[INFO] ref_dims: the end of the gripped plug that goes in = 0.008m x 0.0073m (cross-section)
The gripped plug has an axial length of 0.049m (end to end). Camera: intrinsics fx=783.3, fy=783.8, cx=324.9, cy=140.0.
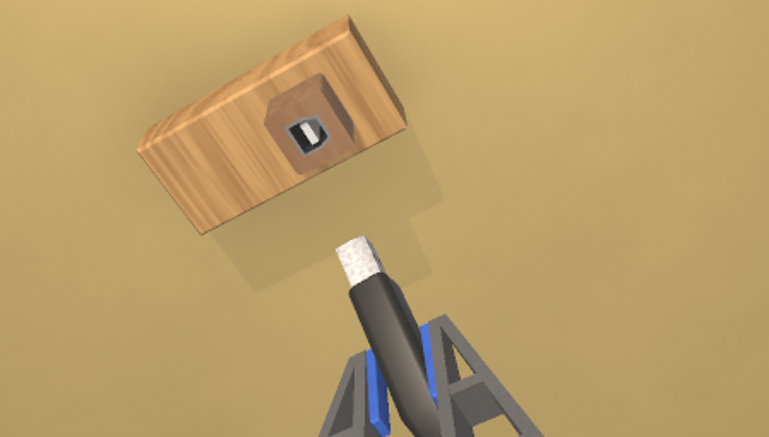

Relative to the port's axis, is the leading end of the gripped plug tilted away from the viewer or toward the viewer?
toward
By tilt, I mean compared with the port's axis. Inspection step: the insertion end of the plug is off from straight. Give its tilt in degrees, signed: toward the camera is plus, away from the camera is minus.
24°
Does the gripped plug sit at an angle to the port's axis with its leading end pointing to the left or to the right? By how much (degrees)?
left, 20°
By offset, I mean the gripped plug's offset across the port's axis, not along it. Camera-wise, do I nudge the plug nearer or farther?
nearer
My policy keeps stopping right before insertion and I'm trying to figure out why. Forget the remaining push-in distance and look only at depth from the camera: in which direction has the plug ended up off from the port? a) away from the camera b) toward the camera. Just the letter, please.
a
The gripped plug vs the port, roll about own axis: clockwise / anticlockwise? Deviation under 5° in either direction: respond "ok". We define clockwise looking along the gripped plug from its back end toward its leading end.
ok
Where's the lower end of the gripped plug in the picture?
(355, 247)
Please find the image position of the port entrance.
(309, 134)
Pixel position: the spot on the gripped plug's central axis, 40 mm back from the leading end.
(424, 401)
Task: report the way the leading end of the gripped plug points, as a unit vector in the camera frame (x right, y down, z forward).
[-0.33, -0.71, 0.62]
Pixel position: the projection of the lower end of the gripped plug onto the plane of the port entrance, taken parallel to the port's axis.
(352, 183)
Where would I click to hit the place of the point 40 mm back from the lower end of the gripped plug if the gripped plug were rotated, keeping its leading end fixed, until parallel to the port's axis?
(359, 360)
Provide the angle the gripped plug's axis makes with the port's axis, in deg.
31°
